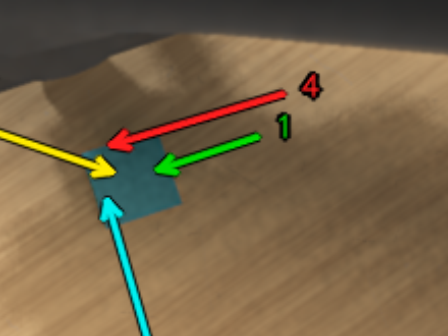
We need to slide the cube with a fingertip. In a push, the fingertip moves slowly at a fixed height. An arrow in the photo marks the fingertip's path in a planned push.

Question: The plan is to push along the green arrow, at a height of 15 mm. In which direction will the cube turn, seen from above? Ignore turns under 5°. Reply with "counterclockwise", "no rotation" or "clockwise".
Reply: no rotation
